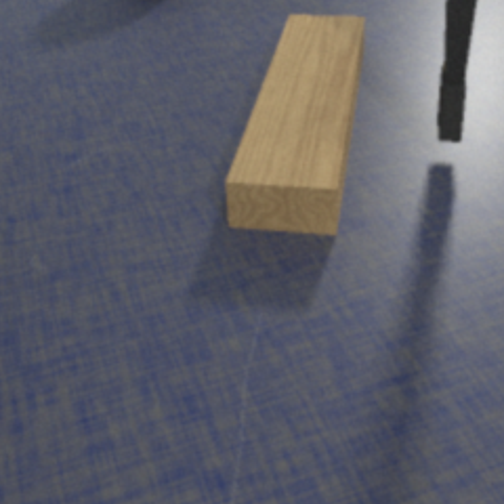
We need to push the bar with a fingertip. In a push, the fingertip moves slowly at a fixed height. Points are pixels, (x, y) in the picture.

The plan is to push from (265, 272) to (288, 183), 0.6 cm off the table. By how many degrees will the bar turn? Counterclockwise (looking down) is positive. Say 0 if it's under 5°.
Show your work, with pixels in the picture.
In the picture, it goes mostly up.
The center of mass is at (308, 103).
The push's line passes through the center of mass.
Pushing up, through the center of mass, slides it with almost no turn.
Answer: 0
